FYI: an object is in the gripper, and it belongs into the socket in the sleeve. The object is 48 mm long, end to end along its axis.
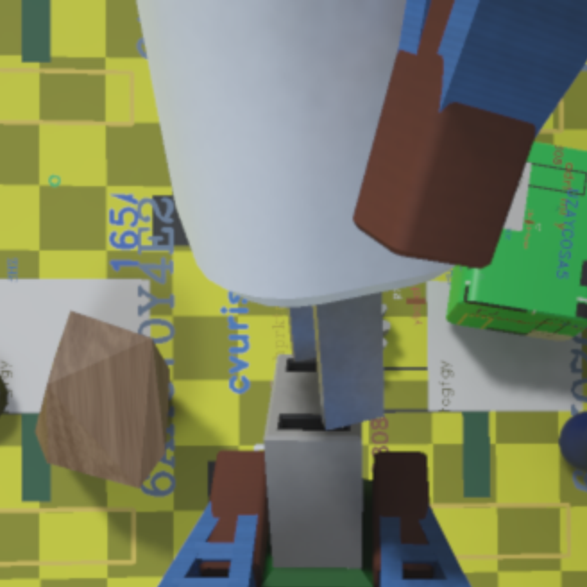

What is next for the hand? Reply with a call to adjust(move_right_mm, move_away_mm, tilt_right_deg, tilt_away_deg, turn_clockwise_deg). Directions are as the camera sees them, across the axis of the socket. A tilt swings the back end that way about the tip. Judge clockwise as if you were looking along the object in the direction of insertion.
adjust(-2.2, 6.5, 3, 6, 18)
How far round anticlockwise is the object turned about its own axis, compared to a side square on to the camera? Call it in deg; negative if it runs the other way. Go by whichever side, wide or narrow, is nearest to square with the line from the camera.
14
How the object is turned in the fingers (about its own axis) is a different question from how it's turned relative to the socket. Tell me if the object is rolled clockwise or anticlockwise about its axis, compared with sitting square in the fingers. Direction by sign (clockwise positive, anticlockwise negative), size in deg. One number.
9
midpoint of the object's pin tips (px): (336, 386)
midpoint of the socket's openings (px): (316, 392)
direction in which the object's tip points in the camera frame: [0.04, 0.72, 0.69]
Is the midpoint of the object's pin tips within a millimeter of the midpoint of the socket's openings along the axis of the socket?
no
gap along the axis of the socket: 5 mm
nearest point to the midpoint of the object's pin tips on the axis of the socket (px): (315, 357)
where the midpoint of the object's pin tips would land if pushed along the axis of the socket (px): (336, 422)
